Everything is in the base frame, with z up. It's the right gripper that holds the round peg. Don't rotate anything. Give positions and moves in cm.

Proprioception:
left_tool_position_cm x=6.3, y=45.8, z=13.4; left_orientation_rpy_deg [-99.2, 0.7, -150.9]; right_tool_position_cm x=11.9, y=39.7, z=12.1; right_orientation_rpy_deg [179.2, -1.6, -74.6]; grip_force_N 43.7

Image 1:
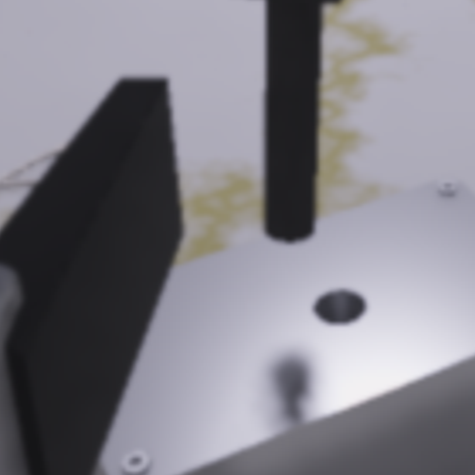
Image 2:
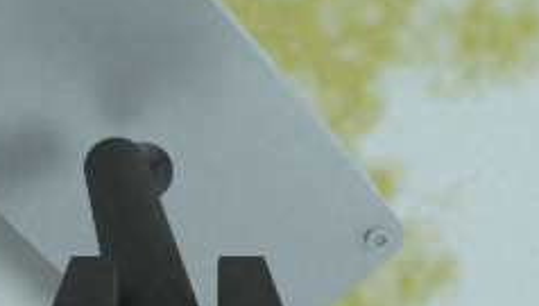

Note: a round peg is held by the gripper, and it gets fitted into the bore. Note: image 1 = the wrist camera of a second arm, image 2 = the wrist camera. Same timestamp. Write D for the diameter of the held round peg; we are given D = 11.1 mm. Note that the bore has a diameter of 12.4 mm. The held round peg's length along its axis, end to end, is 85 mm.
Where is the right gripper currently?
x=11.9, y=39.7, z=12.1
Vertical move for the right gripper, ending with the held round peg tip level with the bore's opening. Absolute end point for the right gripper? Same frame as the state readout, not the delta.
x=11.9, y=39.7, z=9.6
